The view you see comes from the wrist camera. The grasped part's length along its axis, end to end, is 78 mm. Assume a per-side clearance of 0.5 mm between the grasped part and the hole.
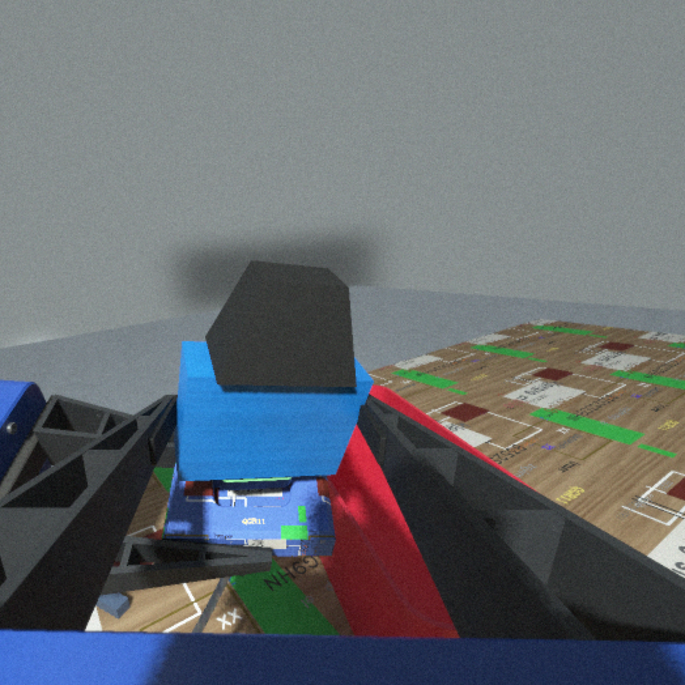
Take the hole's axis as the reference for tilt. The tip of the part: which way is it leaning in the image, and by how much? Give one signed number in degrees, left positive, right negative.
12°

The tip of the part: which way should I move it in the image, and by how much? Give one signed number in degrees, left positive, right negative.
-12°

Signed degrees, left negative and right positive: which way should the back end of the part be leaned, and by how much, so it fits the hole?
-12°

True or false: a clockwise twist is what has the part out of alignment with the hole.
False

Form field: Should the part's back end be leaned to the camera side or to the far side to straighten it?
The back end should be leaned 9° to the camera side.

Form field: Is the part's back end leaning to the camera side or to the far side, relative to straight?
The back end leans 9° to the far side.
